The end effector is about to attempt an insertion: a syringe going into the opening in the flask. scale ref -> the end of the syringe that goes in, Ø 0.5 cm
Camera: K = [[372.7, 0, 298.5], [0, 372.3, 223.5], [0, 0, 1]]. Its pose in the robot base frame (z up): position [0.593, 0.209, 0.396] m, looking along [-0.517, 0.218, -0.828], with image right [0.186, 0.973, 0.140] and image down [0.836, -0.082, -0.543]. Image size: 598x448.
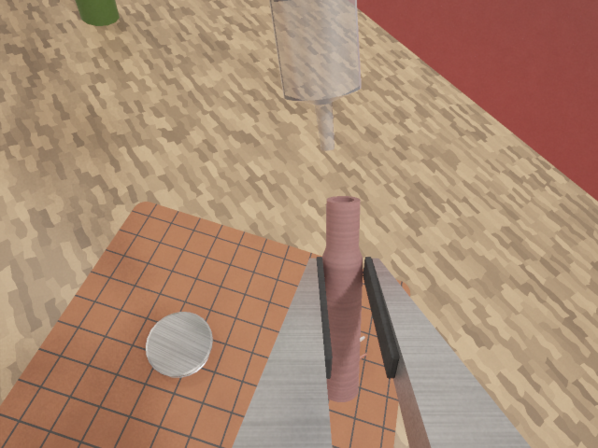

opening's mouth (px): [343, 199]
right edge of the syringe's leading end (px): [334, 147]
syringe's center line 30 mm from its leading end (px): [316, 36]
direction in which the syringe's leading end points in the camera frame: [0.14, 0.87, 0.48]
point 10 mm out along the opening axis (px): [343, 166]
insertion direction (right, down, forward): [0.02, 0.96, 0.29]
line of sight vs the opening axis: 77°
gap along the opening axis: 15 mm
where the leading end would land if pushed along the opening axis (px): [327, 197]
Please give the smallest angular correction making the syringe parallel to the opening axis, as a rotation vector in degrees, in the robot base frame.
[-7, -10, -6]
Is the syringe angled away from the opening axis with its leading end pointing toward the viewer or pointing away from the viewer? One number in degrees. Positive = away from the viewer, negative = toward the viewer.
13
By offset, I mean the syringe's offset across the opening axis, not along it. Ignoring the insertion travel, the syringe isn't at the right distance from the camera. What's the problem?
It's too far from the camera.
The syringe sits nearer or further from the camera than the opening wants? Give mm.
Further, 3 mm.
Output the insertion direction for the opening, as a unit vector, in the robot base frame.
[0.65, 0.00, -0.76]
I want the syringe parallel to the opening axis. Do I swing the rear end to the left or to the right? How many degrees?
right, 6°
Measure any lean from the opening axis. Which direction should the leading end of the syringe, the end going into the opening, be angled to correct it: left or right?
left
